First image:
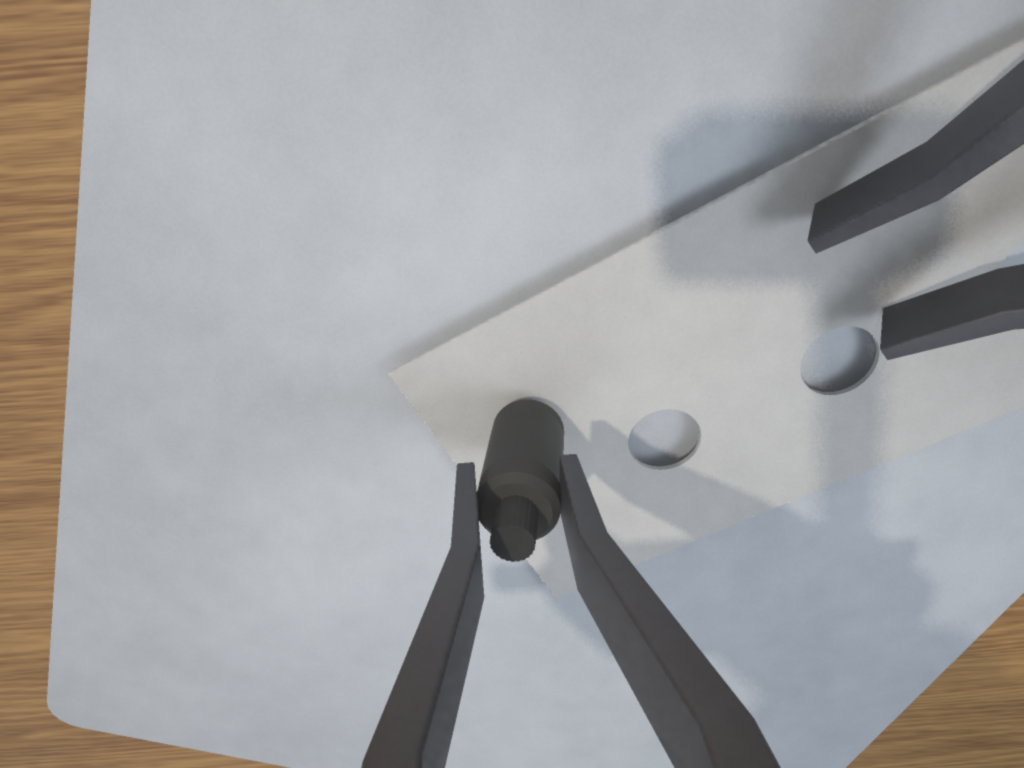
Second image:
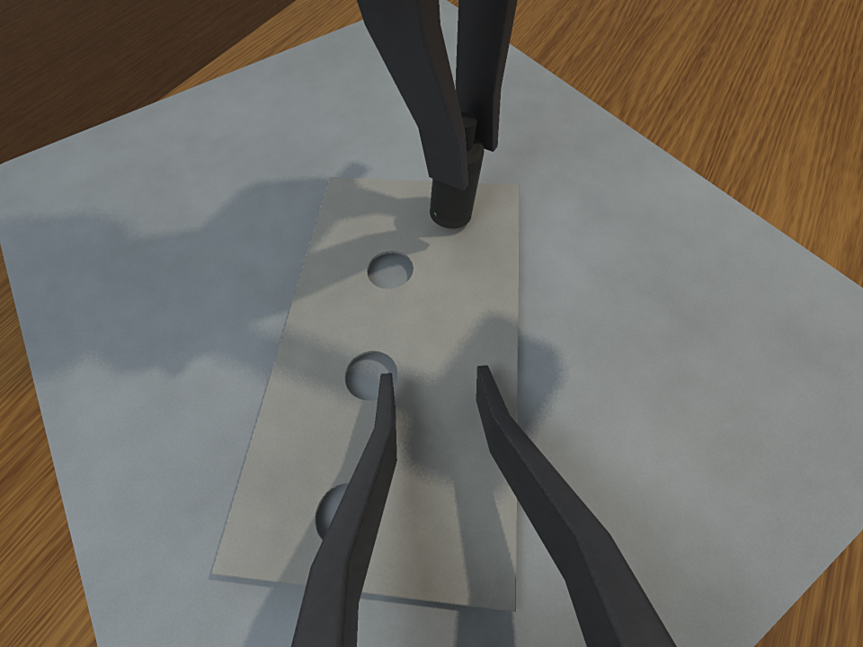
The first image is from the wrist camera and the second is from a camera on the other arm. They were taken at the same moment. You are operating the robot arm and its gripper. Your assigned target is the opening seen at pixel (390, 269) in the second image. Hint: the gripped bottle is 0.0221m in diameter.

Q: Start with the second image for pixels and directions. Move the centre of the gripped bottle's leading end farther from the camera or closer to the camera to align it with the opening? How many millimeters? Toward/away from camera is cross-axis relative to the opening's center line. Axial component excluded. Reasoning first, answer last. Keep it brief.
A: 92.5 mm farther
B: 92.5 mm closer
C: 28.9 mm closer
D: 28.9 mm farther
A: The second image: leading end at (450, 216), opening at (390, 269)
The first image: leading end at (528, 428), opening at (664, 440)
Let g be the gap along the axis, d the offset away from the second image's camera, and s the offset to the right in the second image
s ≈ 33.4 mm
In the second image it looks 21.3 mm out along the axis: 0.6 g + 0.8 d - 0.1 s = 21.3
In the first image it looks -37.4 mm across the axis (right is positive): -0.96 d - 0.29 s = -37.4
Solving: g = 2.6 mm, d = 28.9 mm
Answer: C

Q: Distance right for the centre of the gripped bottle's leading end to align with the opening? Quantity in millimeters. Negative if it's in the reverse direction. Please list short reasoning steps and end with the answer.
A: Leading end at (450, 216), opening at (390, 269)
Gap along the axis ≈ 2.7 mm
Pushed straight in, it lands at (450, 219)
Its miss has a component of 64.5 px right
Scale that way ≈ 1.93 px/mm
Offset = 64.5 / 1.93 = 33.4 mm
Answer: -33.4

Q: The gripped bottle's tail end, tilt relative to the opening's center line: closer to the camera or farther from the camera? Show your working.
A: Leading end at (450, 216)
50 mm back along its center line: (462, 131)
If it were straight, that would be at (449, 135)
The difference has a component of 3.7 px farther from the camera
At about 1.56 px/mm, that's 3.7 / 1.56 = 2.4 mm
Its tail end leans asin(2.4 / 50) = 3° that way, so its leading end points closer to the camera
Answer: Farther
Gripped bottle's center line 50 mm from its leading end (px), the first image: (514, 529)
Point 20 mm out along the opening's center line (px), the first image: (679, 478)
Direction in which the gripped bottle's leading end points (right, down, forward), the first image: [0.09, -0.44, 0.89]
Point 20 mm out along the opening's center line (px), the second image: (384, 243)
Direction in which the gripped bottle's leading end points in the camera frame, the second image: [-0.07, 0.53, 0.84]
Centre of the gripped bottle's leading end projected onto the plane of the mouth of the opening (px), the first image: (528, 423)

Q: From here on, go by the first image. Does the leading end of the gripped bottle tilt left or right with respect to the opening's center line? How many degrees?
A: Right, 5°

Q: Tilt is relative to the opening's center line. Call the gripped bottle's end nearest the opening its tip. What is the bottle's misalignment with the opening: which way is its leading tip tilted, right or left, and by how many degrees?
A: Right, 5 degrees

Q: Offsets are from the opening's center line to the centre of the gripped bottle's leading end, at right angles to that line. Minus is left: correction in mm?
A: 40.5 mm

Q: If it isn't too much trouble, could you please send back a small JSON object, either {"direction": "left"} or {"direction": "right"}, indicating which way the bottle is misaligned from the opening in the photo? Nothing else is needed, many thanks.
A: {"direction": "left"}

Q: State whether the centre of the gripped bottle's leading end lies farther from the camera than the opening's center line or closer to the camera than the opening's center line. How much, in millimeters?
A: Closer, 17.5 mm
